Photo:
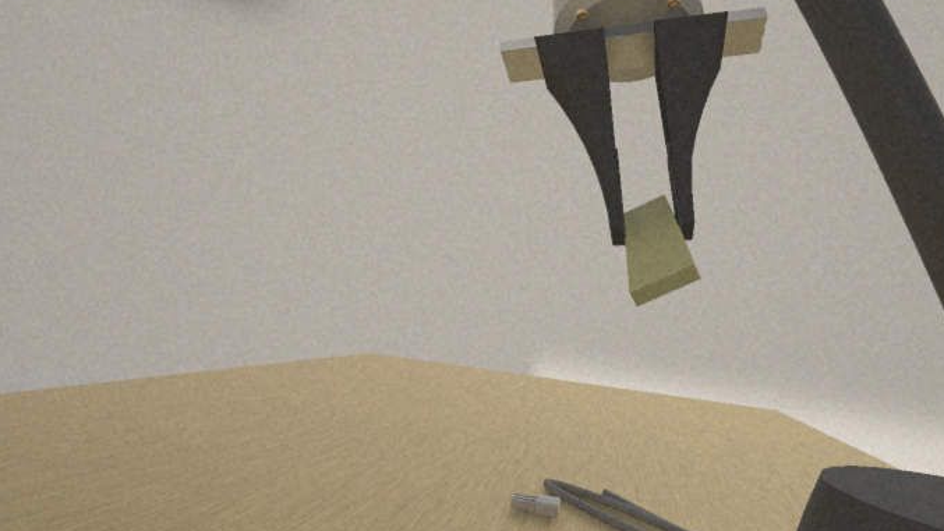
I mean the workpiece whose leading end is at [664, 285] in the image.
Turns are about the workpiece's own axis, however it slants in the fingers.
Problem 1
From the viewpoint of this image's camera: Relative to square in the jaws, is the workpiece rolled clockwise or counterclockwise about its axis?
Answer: Counterclockwise
